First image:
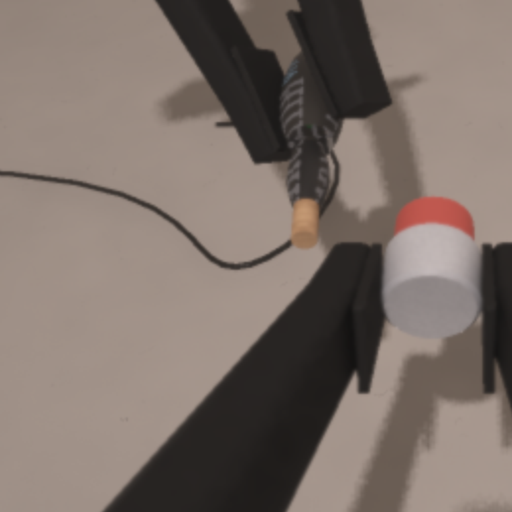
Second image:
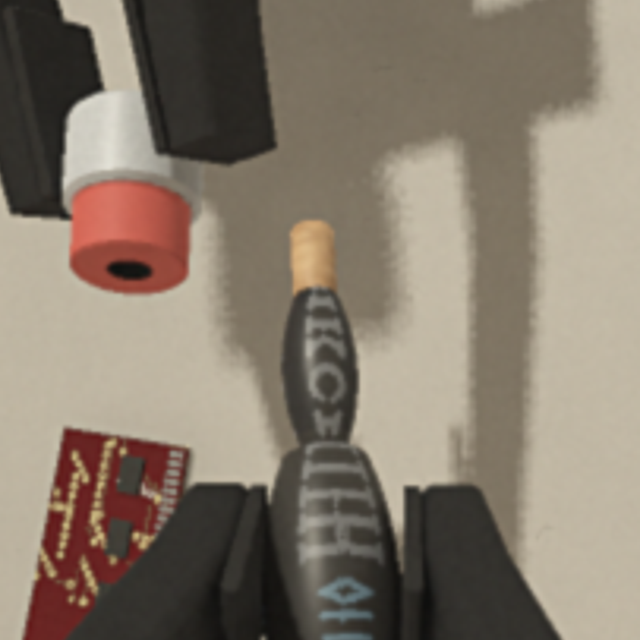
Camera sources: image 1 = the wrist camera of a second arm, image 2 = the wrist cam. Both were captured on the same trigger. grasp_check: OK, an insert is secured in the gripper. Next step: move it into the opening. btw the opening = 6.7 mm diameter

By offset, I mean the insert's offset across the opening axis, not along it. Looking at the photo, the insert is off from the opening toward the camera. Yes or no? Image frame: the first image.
No
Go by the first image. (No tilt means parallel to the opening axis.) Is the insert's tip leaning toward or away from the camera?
It's leaning away from the camera.
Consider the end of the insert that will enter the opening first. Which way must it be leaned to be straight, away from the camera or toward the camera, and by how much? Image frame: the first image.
Toward the camera, 2°
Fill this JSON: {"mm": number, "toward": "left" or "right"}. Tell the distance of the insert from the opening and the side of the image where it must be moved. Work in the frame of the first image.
{"mm": 27.3, "toward": "right"}
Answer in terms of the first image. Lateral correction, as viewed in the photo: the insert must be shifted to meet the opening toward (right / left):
Right
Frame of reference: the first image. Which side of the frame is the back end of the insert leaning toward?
Left
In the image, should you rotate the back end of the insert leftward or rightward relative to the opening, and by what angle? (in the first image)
Rightward, 6°
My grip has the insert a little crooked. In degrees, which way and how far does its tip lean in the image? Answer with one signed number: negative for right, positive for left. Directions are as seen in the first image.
-6°
